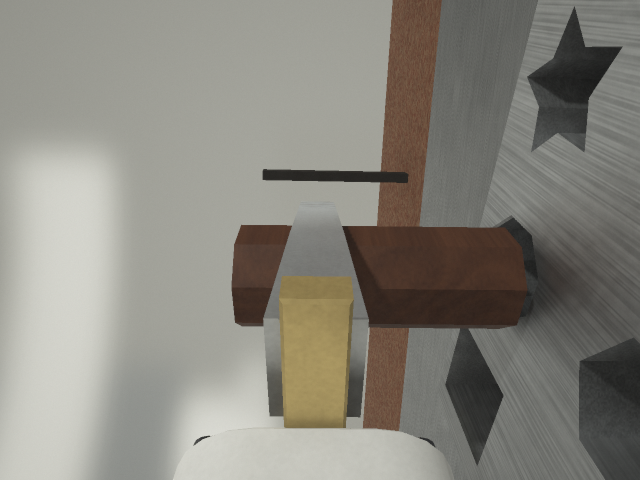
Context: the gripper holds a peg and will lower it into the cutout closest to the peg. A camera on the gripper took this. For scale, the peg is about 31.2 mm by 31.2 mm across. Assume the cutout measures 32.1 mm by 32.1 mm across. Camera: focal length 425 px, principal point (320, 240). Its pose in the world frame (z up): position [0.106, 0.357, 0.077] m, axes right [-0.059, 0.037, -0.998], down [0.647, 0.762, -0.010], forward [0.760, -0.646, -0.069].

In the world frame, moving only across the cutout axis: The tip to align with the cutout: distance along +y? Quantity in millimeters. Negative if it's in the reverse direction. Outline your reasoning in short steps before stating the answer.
Move down in the image ≈ -3.1 mm, along [0.59, 0.81, 0.00]
Move farther from the camera ≈ 2.3 mm, along [0.81, -0.59, 0.00]
y: -3.1 × 0.81 + 2.3 × -0.59 = -3.9 mm
Final answer: -3.9
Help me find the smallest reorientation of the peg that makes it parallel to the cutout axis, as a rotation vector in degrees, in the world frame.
[-2, -3, 0]
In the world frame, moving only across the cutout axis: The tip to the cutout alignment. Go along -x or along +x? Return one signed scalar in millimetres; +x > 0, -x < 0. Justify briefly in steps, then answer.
Move down in the image ≈ -3.1 mm, along [0.59, 0.81, 0.00]
Move farther from the camera ≈ 2.3 mm, along [0.81, -0.59, 0.00]
x: -3.1 × 0.59 + 2.3 × 0.81 = 0.0 mm
Final answer: 0.0
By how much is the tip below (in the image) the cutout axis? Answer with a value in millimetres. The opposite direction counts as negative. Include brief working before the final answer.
Tip at (502, 278), cutout at (507, 269)
Gap along the axis ≈ 3.0 mm
Pushed straight in, it lands at (511, 278)
Its miss has a component of 9.5 px down in the image
Scale that way ≈ 3.03 px/mm
Offset = 9.5 / 3.03 = 3.1 mm
Final answer: 3.1
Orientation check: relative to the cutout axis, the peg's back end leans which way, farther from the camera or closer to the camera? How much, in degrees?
Farther, 4°
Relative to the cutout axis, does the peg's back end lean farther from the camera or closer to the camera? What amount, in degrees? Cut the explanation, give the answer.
Farther, 4°
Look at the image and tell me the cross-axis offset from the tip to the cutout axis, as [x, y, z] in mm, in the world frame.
[0.0, -3.9, 0.0]
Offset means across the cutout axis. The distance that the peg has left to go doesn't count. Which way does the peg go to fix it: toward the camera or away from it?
Away from the camera, 2.3 mm.
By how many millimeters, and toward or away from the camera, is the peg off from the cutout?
2.3 mm toward the camera.
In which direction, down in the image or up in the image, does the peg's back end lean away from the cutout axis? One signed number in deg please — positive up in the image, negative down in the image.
0
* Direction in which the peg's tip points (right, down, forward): [1.00, 0.01, 0.01]
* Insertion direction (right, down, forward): [1.00, 0.01, 0.07]
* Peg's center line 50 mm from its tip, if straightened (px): (351, 278)
